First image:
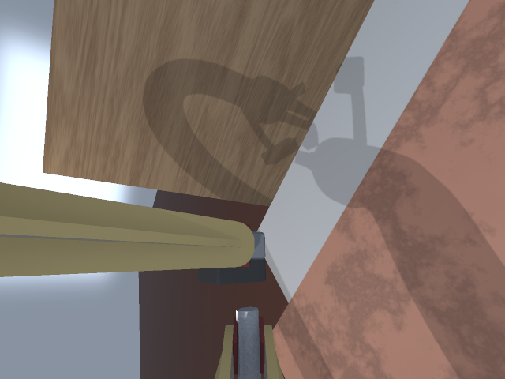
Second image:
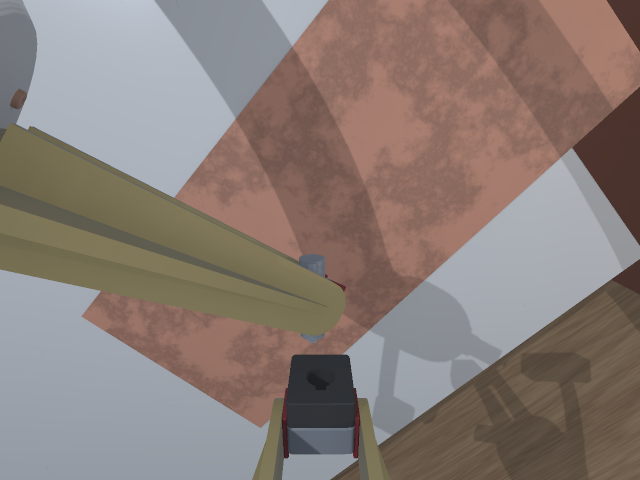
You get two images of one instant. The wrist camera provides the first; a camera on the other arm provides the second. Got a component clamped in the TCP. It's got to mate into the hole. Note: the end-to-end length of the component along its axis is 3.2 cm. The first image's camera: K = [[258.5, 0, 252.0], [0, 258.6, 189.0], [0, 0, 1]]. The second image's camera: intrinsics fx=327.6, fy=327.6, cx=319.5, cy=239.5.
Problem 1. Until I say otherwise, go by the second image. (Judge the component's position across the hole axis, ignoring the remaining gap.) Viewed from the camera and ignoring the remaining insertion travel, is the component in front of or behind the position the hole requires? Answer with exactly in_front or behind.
behind
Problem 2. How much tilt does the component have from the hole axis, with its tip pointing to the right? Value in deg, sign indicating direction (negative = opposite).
0
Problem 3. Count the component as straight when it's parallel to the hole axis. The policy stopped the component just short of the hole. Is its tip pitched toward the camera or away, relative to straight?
Its tip is pitched toward the camera.
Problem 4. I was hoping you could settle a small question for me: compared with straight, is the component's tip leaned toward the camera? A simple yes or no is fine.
Yes
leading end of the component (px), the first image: (248, 309)
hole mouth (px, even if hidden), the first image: (231, 281)
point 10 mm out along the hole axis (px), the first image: (231, 302)
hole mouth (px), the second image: (320, 376)
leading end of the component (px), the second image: (312, 333)
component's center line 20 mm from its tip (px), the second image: (312, 287)
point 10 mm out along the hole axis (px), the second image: (320, 354)
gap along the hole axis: 13.5 mm
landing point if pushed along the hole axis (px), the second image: (313, 362)
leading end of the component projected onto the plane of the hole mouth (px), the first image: (248, 280)
